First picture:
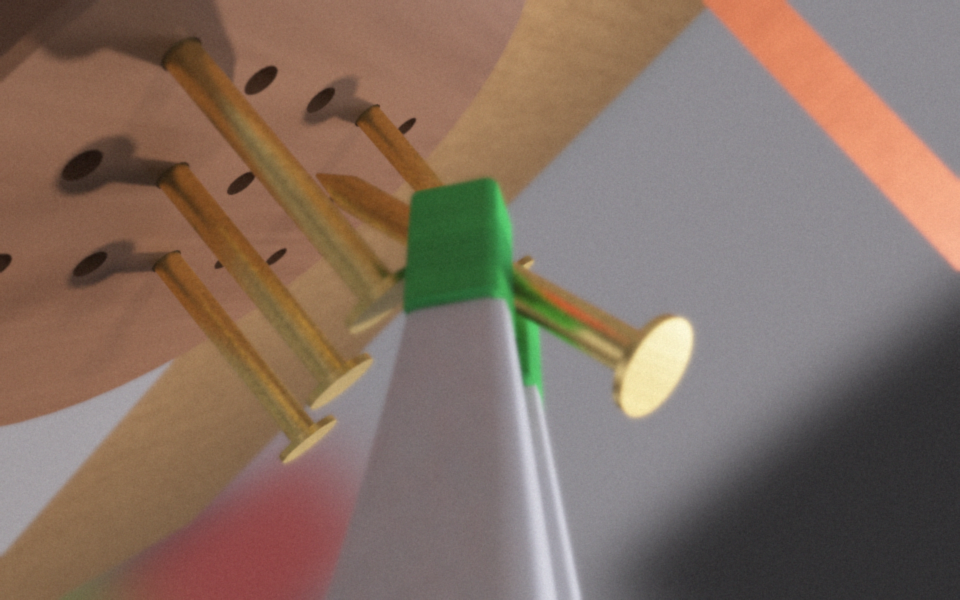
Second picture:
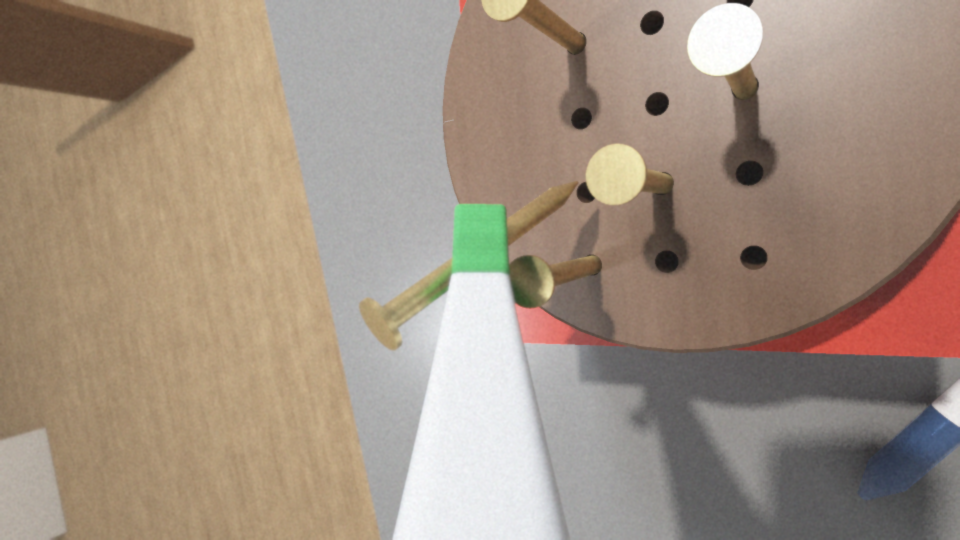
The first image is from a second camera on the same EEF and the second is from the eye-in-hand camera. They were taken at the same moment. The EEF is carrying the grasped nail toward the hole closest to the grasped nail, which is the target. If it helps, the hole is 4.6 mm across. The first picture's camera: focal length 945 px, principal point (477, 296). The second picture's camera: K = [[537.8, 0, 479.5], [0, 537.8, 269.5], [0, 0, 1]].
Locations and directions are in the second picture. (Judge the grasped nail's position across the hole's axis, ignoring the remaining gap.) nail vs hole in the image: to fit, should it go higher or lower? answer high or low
low
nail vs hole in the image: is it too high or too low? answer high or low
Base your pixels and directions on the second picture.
high
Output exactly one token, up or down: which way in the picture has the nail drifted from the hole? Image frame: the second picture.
up
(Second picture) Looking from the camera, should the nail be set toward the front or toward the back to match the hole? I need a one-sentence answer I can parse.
It should be set toward the back.
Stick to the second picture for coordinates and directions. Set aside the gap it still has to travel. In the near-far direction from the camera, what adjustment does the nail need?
Move it farther from the camera.
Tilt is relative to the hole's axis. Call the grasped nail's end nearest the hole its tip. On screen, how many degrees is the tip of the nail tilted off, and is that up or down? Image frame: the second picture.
30°, up
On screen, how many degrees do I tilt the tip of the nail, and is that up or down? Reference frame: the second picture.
30°, down
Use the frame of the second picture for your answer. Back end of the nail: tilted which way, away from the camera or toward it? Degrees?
Away from the camera, 18°
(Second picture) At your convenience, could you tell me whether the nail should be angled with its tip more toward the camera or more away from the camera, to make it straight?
Away
